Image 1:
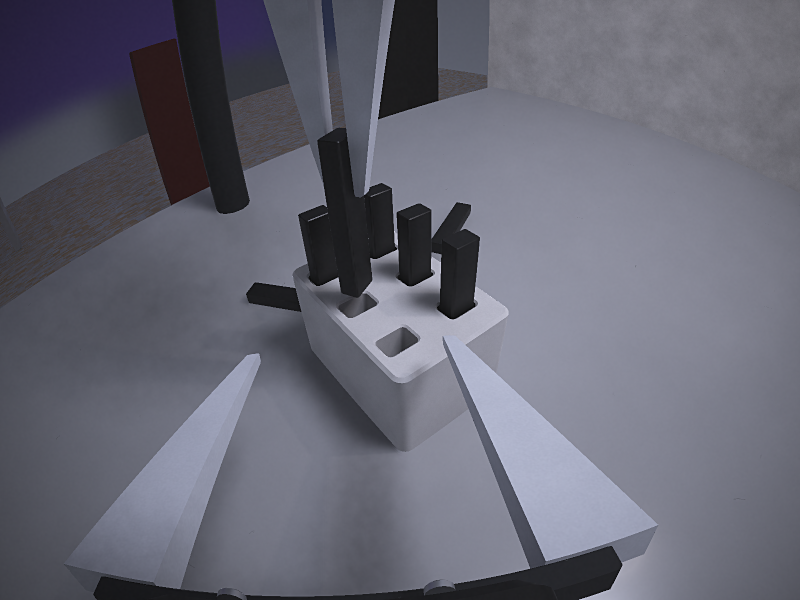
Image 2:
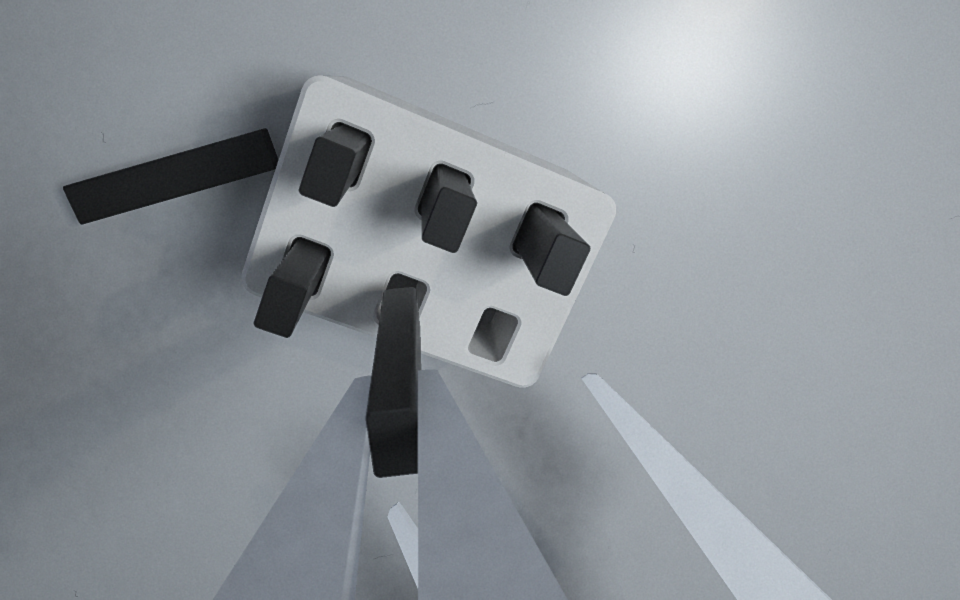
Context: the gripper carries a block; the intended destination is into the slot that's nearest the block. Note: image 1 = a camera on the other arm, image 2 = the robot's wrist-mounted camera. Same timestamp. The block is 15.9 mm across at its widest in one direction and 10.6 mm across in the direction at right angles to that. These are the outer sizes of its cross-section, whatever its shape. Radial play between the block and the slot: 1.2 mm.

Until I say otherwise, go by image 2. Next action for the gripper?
Roll the block 27° clockwise, as seen from its rear end. Shift the block 1.0 mm away from the viewer. Then slide it straight in.
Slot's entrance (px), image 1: (357, 303)
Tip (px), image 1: (357, 286)
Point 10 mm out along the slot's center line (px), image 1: (355, 289)
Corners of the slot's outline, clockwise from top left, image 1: (336, 305), (364, 290), (378, 302), (349, 318)
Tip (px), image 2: (402, 311)
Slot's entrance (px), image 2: (401, 302)
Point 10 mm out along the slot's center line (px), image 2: (400, 312)
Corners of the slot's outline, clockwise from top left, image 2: (392, 271), (429, 285), (410, 333), (373, 320)
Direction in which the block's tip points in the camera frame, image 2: [-0.09, -0.33, 0.94]
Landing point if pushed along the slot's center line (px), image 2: (402, 300)
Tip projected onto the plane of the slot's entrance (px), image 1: (359, 303)

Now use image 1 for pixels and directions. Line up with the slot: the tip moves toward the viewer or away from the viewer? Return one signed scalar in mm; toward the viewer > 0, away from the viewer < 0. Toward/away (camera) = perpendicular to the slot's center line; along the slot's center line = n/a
0.4
